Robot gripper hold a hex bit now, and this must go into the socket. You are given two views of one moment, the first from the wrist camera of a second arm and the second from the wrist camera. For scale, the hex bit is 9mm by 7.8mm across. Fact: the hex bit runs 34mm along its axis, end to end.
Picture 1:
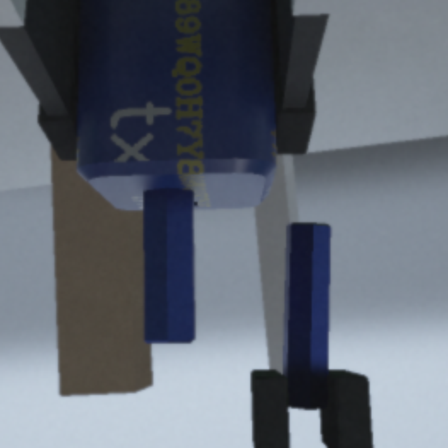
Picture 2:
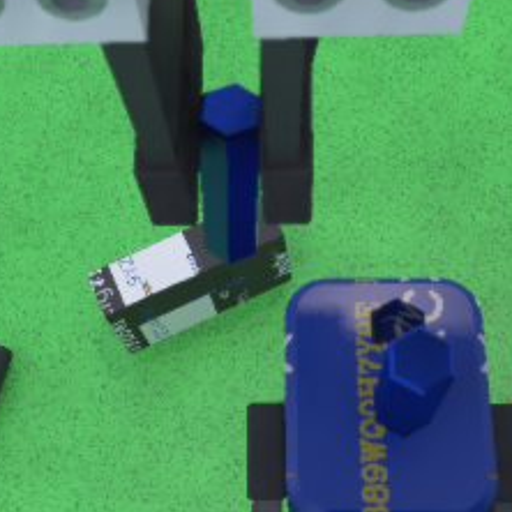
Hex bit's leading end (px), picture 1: (308, 223)
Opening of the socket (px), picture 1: (175, 204)
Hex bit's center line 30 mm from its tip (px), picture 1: (304, 382)
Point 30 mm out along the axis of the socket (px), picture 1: (176, 379)
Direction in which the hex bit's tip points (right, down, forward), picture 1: [0.05, -0.99, 0.13]
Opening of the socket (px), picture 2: (398, 326)
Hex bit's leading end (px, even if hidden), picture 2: (231, 240)
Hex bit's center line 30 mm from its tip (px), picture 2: (231, 129)
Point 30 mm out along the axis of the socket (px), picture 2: (422, 246)
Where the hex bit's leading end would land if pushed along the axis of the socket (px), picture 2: (232, 246)
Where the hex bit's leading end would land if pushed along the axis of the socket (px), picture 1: (307, 211)

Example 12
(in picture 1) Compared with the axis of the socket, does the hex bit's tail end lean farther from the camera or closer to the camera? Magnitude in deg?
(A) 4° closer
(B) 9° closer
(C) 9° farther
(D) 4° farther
D

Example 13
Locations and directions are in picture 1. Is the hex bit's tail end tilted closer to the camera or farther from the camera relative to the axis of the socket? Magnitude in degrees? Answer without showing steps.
Farther, 4°

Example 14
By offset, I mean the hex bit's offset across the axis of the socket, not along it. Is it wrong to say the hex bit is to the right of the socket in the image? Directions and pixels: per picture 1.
No

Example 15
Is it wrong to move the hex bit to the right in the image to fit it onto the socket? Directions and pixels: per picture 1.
Yes

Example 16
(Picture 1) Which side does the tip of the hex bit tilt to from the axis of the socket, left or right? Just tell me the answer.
Right

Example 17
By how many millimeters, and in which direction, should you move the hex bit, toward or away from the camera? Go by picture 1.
13.9 mm toward the camera

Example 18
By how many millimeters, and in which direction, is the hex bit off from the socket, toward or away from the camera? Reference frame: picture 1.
13.9 mm away from the camera

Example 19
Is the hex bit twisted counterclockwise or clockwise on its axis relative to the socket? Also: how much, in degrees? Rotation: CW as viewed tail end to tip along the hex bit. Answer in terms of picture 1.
Clockwise, 6°
